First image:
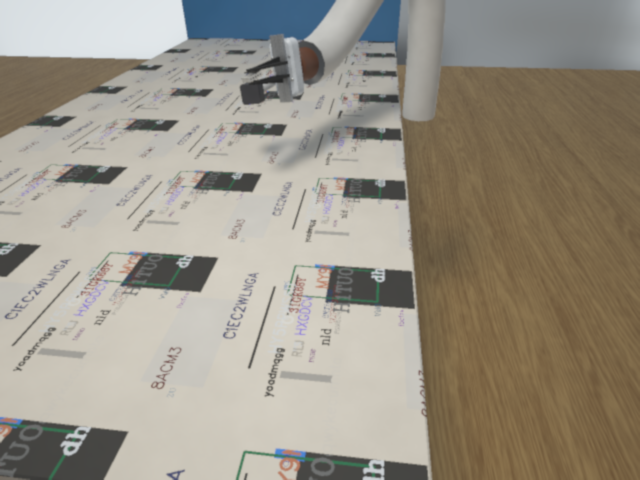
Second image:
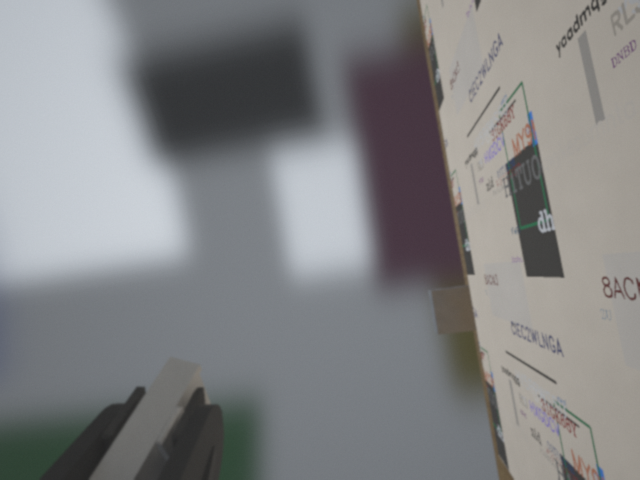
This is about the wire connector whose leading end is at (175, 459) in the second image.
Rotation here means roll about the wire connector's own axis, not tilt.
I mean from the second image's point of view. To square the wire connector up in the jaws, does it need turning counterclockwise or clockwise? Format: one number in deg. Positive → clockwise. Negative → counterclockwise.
-15.0
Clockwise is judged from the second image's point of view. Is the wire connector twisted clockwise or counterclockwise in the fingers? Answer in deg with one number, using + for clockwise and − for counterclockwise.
15.0
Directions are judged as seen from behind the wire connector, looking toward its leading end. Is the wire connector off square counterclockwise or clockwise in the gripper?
Clockwise
